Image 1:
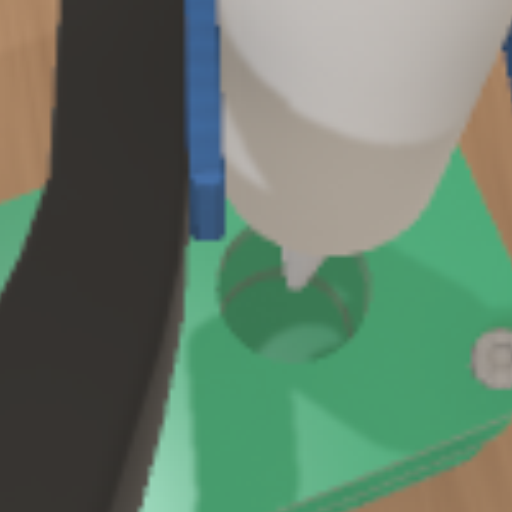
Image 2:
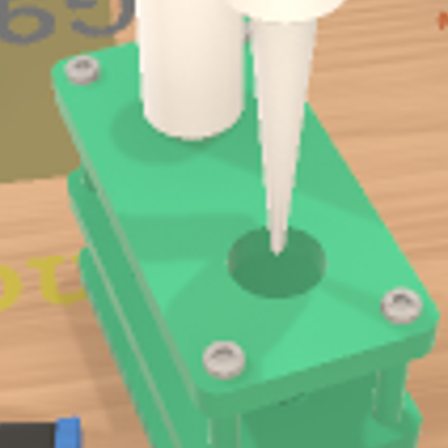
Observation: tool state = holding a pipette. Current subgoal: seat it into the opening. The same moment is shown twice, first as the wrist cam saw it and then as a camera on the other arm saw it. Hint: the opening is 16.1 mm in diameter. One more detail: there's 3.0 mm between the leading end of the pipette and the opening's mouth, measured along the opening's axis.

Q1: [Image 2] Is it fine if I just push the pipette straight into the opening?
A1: Yes. It's lined up and straight, so push it straight in.
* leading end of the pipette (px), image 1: [296, 280]
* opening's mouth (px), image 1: [294, 286]
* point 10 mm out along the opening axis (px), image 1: [298, 265]
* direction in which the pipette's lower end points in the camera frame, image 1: [0.00, 0.38, 0.93]
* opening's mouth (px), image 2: [277, 261]
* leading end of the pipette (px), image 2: [277, 248]
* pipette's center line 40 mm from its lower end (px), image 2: [282, 38]
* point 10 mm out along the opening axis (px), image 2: [278, 215]
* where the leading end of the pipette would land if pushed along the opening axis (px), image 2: [276, 261]
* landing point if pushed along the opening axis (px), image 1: [294, 286]
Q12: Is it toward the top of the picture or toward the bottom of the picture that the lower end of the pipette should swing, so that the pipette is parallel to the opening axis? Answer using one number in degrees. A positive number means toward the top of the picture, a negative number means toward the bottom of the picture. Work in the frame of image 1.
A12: 0
